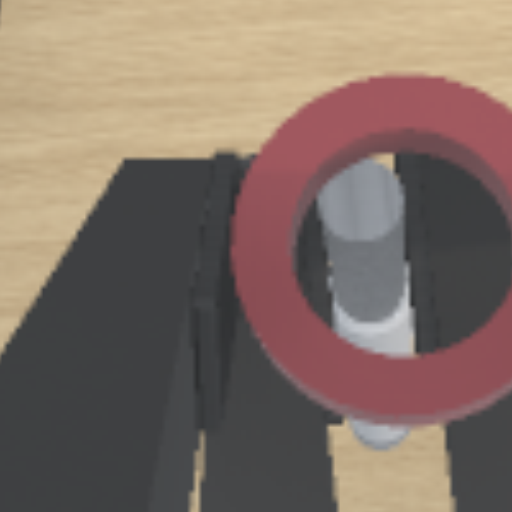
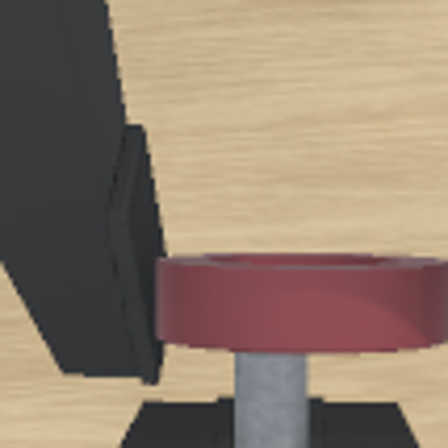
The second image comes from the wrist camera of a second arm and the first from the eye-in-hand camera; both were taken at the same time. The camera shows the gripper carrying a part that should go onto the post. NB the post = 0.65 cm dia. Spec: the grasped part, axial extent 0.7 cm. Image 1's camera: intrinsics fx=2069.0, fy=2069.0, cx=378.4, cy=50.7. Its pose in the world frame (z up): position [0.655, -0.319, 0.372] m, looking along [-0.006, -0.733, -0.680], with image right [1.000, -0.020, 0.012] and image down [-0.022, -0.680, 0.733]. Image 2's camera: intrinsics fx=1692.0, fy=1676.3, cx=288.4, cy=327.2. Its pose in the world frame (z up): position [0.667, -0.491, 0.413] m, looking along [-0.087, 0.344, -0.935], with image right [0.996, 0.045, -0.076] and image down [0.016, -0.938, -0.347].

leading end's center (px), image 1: [405, 259]
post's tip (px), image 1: [360, 199]
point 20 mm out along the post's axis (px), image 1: [354, 132]
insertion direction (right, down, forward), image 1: [0.01, 0.29, 0.96]
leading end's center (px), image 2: [303, 338]
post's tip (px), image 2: [270, 350]
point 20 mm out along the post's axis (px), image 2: [272, 123]
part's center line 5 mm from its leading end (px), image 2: [303, 280]
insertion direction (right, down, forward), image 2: [-0.01, 1.00, 0.10]
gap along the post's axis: 1.6 mm
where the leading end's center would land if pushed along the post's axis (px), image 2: [303, 357]
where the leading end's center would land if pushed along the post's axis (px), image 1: [405, 263]

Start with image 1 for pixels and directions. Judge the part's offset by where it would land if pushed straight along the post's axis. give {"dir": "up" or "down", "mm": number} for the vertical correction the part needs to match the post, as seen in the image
{"dir": "up", "mm": 4.9}

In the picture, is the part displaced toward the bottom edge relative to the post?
Yes

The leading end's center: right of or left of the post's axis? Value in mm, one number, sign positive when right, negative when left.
3.3

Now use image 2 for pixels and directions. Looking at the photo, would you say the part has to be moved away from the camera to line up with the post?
Yes

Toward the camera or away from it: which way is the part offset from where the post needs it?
Toward

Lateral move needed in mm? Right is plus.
-2.8 mm

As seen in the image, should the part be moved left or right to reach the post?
Left

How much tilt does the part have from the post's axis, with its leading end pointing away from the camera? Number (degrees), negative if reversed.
0
